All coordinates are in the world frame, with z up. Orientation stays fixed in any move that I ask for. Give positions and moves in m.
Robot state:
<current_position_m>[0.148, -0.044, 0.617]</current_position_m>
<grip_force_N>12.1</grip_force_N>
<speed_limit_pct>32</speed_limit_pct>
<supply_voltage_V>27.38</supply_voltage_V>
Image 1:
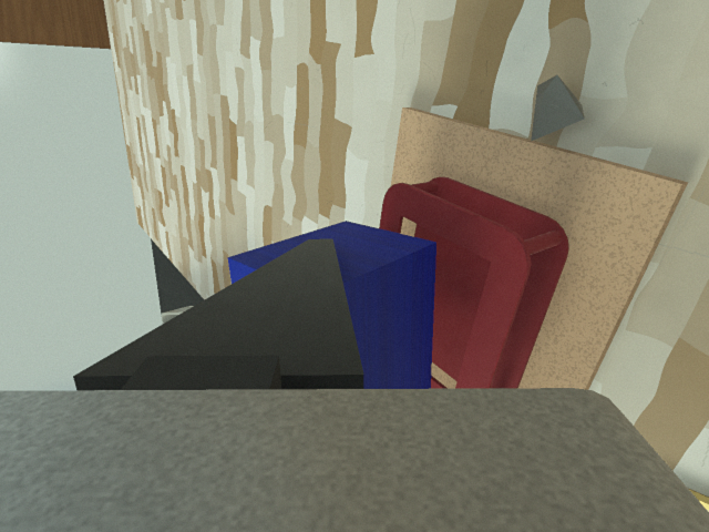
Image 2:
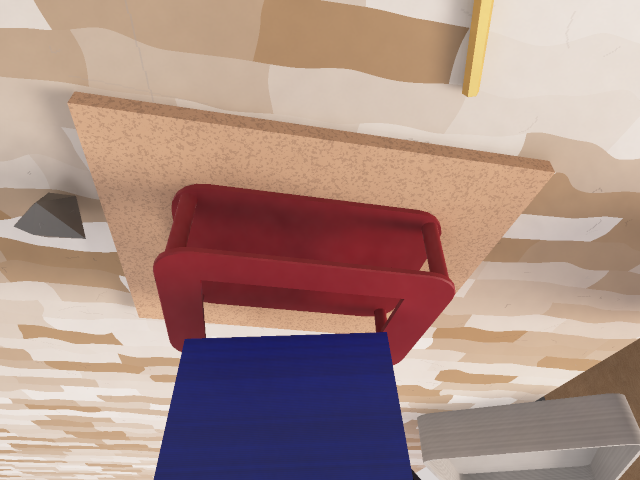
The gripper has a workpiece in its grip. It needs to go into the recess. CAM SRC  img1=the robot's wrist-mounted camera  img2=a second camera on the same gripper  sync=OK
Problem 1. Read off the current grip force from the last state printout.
12.1 N

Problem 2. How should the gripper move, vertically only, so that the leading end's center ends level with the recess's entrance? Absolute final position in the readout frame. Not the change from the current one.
[0.148, -0.044, 0.605]

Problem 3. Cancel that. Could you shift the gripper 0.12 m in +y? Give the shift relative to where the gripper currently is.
[0.000, 0.120, 0.000]
